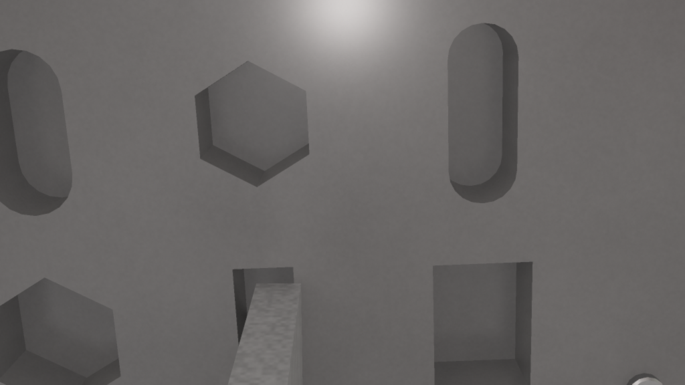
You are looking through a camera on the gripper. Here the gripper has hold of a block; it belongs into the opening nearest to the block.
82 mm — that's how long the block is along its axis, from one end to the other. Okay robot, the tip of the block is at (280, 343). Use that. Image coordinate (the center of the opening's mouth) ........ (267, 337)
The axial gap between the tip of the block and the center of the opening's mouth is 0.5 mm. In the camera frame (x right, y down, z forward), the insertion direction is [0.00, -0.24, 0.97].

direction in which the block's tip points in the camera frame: [0.00, -0.27, 0.96]
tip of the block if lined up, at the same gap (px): (267, 338)
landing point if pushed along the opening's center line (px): (280, 342)
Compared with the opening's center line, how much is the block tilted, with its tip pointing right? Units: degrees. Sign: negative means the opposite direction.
-1
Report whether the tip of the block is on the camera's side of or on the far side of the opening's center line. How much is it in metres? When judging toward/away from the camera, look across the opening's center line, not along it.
0.0004 m to the far side
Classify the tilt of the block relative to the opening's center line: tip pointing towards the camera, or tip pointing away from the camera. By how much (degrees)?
2° towards
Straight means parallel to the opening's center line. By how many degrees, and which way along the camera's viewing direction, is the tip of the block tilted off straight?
2° toward the camera
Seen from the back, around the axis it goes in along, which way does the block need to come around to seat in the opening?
Counterclockwise
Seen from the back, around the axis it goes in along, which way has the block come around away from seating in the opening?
Clockwise
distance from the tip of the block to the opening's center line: 0.0024 m
